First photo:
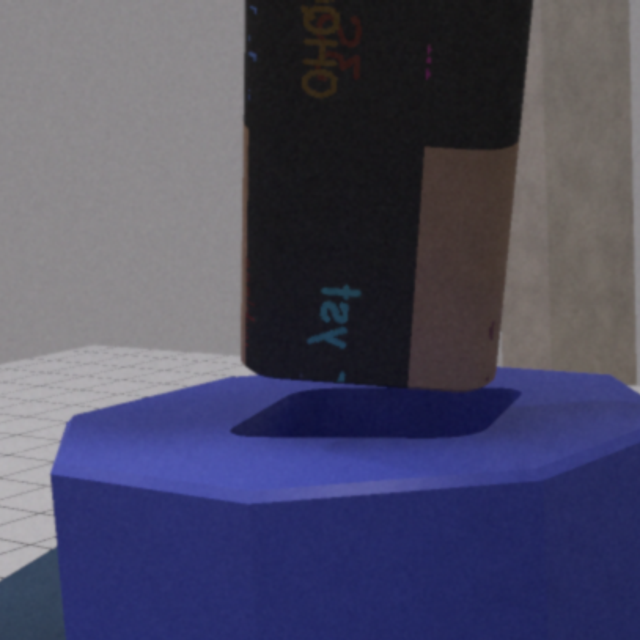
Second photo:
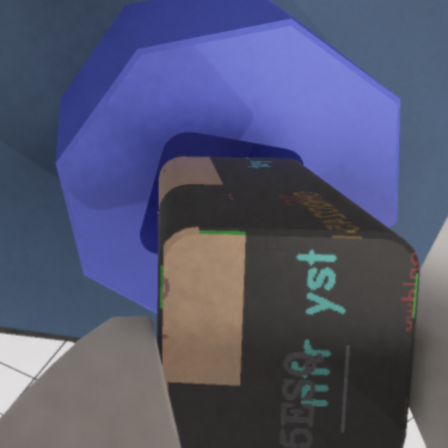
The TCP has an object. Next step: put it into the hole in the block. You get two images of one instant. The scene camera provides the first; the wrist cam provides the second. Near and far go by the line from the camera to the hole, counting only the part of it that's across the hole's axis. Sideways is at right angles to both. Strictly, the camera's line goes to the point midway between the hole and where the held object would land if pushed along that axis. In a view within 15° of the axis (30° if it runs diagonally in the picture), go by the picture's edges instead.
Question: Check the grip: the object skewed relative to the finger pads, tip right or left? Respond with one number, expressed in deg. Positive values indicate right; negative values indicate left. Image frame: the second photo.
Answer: 7
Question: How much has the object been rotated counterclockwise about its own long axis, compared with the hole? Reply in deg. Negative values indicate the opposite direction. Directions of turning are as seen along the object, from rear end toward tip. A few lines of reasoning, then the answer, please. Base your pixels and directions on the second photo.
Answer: Across its tip, its midline runs from (161, 226) to (302, 230)
Matched to the hole, that would run from (163, 212) to (299, 244)
So it's rolled about 12° counterclockwise
Answer: 12
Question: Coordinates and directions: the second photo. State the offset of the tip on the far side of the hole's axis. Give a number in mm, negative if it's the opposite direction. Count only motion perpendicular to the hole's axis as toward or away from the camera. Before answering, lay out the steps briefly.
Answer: The second photo: tip at (231, 228), hole at (219, 203)
The first photo: tip at (372, 331), hole at (380, 410)
Let g be the gap along the axis, d the offset away from the second photo's camera, and s the offset to the right in the second photo
s ≈ 0.4 mm
In the second photo it looks 6.9 mm out along the axis: 0.54 g + 0.84 d = 6.9
In the first photo it looks 12.2 mm out along the axis: 0.98 g + 0.18 d - 0.06 s = 12.2
Solving: g = 12.4 mm, d = 0.2 mm
Answer: 0.2
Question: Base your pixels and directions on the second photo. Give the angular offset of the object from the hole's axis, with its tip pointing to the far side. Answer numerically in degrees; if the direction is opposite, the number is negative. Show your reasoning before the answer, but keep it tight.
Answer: If it were straight, the object would be seen about 35° from end-on
It's seen about 16° from end-on
Its rear end leans 35 - 16 = 19° to the near side, so its tip points to the far side
Answer: 19
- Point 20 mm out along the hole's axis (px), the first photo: (373, 281)
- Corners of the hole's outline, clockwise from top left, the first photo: (216, 437), (299, 387), (529, 387), (477, 438)
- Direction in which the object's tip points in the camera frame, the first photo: [-0.04, 0.86, 0.51]
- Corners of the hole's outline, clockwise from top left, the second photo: (168, 127), (311, 153), (264, 271), (134, 250)
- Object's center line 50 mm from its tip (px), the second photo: (262, 302)
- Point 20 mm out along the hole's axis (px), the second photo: (236, 245)
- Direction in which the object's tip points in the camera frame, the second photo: [0.11, -0.16, 0.98]
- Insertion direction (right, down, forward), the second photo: [-0.02, -0.45, 0.89]
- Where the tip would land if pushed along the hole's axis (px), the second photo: (221, 203)
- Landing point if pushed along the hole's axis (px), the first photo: (377, 410)
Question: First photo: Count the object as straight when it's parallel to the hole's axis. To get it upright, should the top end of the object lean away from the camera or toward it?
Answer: away
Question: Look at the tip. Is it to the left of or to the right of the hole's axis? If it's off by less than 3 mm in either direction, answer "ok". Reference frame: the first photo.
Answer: ok
